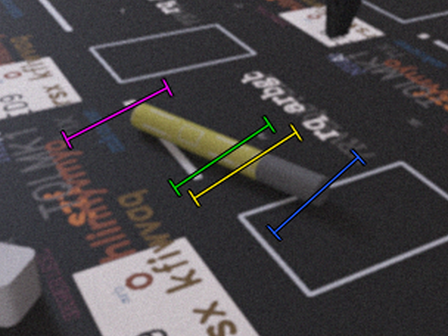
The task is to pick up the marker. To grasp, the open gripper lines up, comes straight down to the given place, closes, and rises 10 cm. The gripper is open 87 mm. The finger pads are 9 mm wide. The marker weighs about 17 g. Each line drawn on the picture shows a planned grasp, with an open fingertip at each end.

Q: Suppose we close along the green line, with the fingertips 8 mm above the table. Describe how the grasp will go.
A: It's held firmly, and lifts cleanly.
